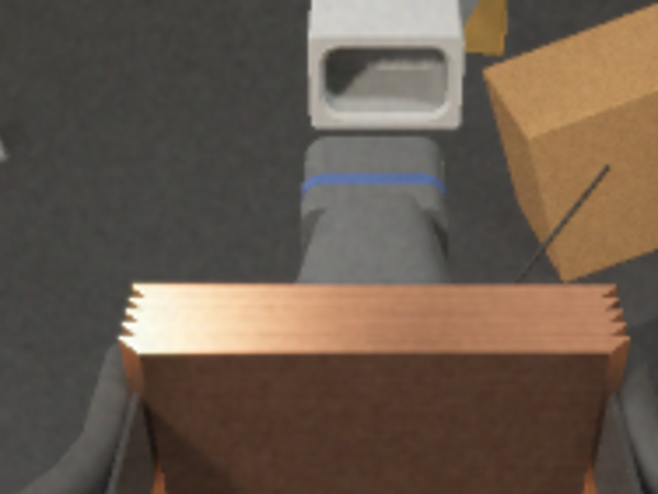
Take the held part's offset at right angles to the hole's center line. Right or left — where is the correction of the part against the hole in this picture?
Right
